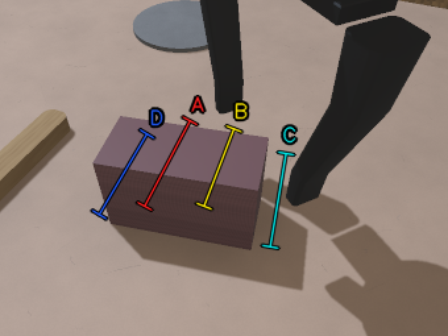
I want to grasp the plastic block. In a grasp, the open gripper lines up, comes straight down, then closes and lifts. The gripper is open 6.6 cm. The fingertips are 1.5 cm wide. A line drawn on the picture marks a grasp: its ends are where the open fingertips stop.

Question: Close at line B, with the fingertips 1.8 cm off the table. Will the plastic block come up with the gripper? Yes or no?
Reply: No
